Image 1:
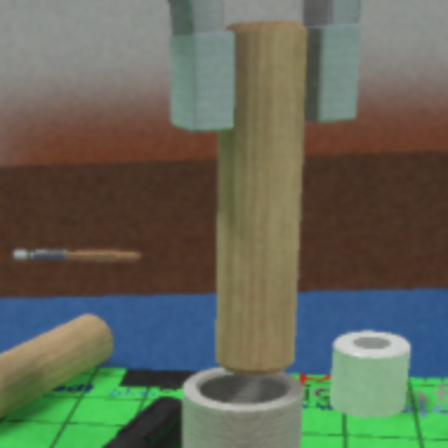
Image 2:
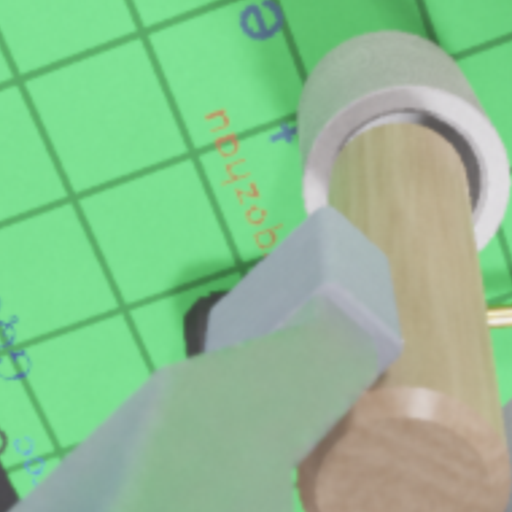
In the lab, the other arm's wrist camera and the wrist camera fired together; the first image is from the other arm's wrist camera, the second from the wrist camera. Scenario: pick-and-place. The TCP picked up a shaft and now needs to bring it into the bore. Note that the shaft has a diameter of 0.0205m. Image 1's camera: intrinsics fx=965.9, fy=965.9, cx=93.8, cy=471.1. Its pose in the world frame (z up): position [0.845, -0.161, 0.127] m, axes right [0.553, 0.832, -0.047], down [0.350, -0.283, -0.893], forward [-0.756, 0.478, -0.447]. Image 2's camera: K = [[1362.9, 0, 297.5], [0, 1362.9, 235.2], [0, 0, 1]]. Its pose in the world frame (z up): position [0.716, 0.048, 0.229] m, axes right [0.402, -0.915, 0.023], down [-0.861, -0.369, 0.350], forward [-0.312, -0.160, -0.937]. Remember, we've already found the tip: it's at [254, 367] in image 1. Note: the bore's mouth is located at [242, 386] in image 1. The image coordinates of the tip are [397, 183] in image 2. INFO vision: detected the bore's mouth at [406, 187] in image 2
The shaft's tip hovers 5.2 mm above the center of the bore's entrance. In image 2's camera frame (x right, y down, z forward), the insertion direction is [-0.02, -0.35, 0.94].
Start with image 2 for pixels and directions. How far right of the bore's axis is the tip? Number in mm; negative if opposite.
-1.1
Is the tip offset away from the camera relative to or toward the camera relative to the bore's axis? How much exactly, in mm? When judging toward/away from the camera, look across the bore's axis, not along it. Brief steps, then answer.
Image 2: tip at [397, 183], bore at [406, 187]
Image 1: tip at [254, 367], bore at [242, 386]
Let g be the gap along the axis, d the offset away from image 2's camera, and s the offset to the right in image 2
s ≈ -1.1 mm
In image 2 it looks -1.0 mm out along the axis: 0.33 g + 0.94 d + 0.01 s = -1.0
In image 1 it looks 5.1 mm out along the axis: 0.93 g + 0.05 d - 0.37 s = 5.1
Solving: g = 5.2 mm, d = -2.9 mm
Answer: Toward, 2.9 mm
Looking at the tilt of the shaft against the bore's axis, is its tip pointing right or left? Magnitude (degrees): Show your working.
Tip at [397, 183]
50 mm back along its center line: [400, 334]
If it were straight, that would be at [437, 318]
The difference has a component of 39.8 px left
At about 8.63 px/mm, that's 39.8 / 8.63 = 4.6 mm
Its back end leans asin(4.6 / 50) = 5° that way, so its tip points right
Answer: Right, 5 deg
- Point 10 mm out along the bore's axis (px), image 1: [243, 350]
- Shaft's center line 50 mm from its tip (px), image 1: [259, 170]
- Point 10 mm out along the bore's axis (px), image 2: [413, 208]
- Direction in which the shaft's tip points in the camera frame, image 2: [0.06, -0.39, 0.92]
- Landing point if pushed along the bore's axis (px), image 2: [394, 172]
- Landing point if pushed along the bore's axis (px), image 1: [254, 385]
